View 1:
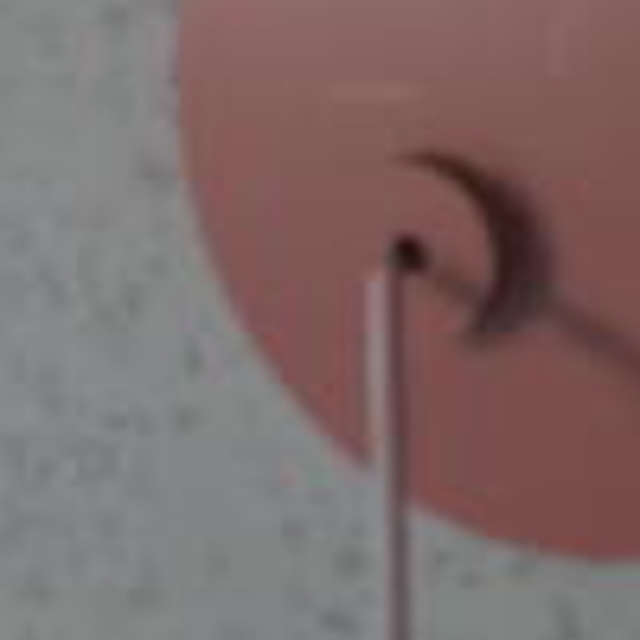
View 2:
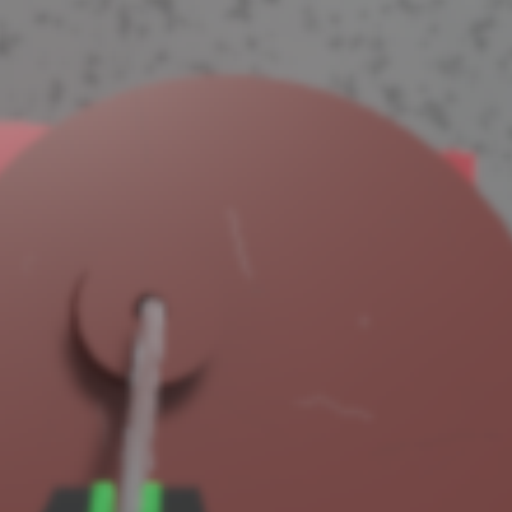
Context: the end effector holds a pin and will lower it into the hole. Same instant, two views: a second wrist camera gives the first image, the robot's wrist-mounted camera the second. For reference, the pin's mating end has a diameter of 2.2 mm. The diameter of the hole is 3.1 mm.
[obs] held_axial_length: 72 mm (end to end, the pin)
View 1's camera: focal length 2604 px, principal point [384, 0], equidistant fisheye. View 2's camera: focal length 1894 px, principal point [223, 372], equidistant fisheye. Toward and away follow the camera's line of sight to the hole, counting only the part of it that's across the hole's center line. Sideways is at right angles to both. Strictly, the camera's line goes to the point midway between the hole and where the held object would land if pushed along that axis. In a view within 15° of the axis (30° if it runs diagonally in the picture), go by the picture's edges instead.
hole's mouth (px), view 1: [408, 255]
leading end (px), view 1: [389, 257]
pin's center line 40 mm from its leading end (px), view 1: [392, 586]
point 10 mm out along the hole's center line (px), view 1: [343, 285]
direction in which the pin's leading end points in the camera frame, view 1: [0.00, -0.45, 0.89]
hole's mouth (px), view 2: [150, 310]
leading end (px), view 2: [153, 298]
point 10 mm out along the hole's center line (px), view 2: [172, 289]
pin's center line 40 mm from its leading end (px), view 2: [136, 469]
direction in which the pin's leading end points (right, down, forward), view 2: [0.00, -0.37, 0.93]
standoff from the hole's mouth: 1.6 mm
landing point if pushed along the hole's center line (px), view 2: [149, 302]
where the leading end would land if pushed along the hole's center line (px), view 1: [399, 252]

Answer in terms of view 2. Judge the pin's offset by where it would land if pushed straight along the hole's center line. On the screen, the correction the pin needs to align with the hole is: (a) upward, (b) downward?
(b) downward

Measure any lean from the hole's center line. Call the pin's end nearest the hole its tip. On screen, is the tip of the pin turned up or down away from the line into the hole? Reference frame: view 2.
up

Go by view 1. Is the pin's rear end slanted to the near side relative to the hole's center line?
yes
